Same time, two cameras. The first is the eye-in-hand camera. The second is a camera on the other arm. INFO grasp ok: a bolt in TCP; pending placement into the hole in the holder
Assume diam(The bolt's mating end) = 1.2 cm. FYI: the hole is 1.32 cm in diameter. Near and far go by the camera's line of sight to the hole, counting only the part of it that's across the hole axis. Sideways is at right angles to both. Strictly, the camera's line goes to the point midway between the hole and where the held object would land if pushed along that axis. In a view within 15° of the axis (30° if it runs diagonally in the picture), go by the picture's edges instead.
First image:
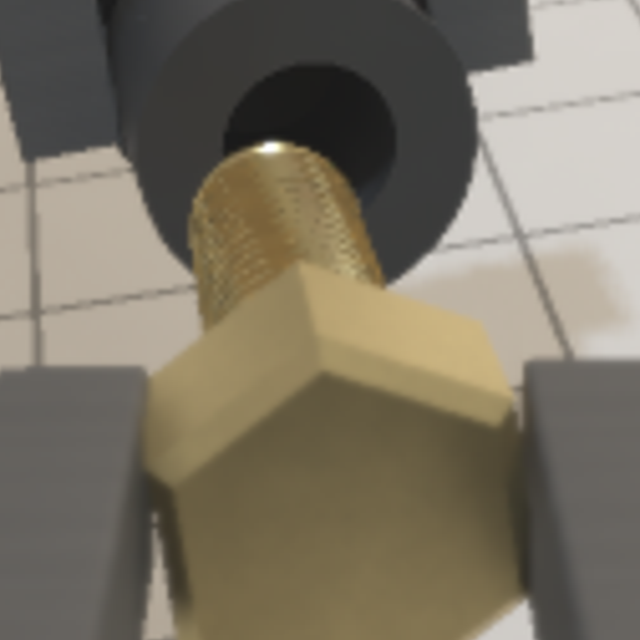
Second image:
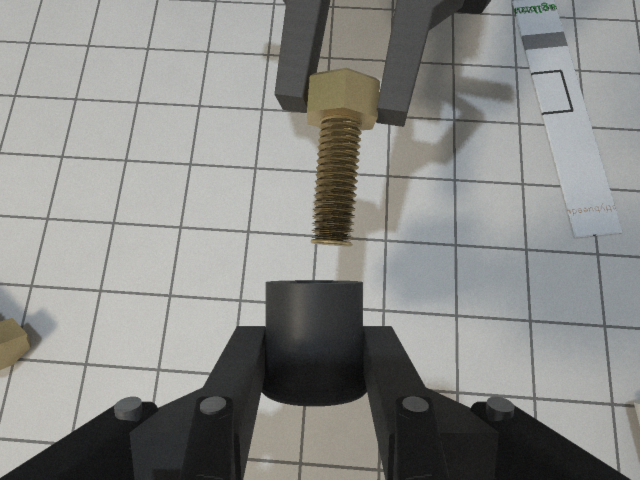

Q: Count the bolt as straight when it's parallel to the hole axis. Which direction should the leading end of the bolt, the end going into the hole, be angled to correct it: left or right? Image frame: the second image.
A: right
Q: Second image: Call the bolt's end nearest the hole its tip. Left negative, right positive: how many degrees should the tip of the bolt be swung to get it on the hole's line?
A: 5°
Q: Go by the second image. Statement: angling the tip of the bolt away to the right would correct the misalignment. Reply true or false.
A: true
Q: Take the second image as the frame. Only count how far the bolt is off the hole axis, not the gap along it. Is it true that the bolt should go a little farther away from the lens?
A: No
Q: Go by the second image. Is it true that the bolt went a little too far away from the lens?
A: Yes
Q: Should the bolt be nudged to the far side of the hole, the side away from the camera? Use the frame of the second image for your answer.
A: No
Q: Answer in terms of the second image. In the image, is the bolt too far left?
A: No
